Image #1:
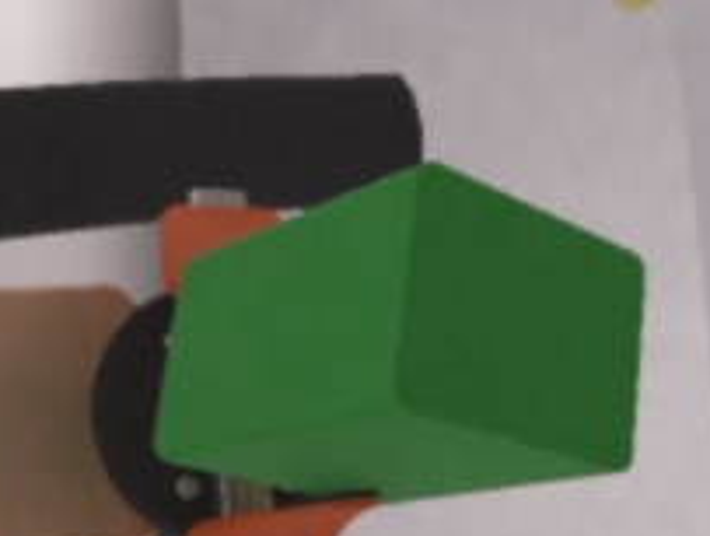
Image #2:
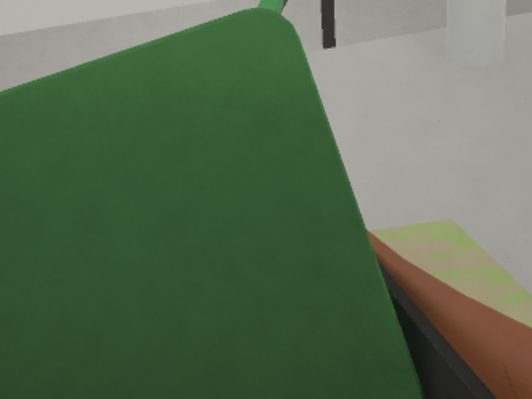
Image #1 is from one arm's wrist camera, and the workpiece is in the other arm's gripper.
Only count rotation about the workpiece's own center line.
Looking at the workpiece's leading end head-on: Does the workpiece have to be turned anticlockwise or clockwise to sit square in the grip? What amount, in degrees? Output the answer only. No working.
anticlockwise, 15 deg
